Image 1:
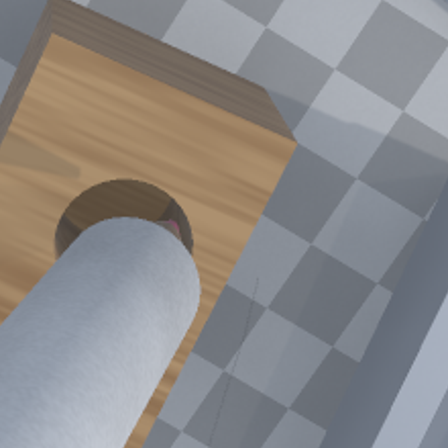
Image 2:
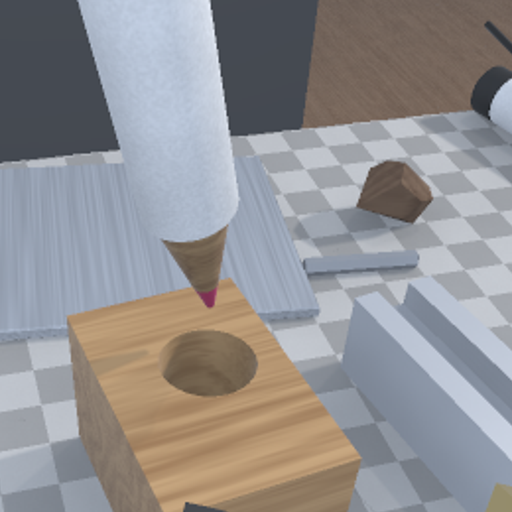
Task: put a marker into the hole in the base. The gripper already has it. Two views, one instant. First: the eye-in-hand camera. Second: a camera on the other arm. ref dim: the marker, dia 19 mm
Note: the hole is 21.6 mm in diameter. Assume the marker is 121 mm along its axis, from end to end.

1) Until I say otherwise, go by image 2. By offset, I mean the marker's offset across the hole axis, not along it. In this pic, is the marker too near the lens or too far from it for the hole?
Too far
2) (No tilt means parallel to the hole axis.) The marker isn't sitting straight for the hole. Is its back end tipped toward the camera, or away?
Toward
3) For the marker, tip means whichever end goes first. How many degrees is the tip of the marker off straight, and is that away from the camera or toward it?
12°, away from the camera
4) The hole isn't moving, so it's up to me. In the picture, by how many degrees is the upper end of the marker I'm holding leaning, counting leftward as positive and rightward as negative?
10°
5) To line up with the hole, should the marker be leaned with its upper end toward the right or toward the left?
Its upper end should be leaned toward the right.
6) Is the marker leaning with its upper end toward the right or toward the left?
Its upper end is leaning toward the left.
